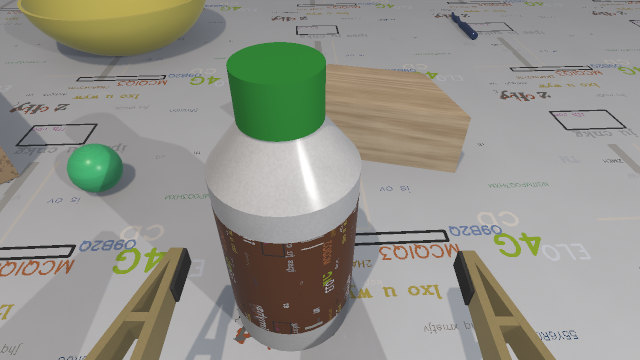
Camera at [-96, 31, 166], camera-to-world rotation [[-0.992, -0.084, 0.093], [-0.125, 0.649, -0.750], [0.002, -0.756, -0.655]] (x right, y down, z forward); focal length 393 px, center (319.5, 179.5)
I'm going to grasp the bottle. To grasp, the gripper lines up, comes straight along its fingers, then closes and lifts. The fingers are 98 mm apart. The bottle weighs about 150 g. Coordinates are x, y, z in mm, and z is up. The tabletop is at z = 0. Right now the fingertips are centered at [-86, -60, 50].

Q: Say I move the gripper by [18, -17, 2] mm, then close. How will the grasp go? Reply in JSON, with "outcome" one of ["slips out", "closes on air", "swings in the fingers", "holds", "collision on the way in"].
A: {"outcome": "holds"}

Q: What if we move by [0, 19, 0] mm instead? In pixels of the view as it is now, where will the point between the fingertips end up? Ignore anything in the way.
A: [315, 301]

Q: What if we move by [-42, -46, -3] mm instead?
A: [427, 188]
